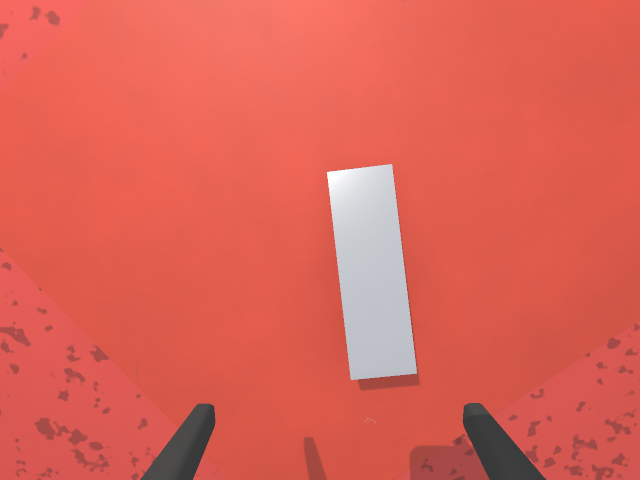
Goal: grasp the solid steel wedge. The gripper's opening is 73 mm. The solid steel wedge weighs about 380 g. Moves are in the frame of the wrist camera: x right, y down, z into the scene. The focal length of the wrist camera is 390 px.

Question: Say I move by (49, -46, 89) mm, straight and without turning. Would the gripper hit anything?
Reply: Yes.

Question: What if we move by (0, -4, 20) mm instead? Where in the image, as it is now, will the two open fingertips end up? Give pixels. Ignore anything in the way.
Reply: (230, 376) and (441, 375)

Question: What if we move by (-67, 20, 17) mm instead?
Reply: (31, 452) and (245, 452)

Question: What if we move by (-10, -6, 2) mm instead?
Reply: (184, 393) and (428, 393)
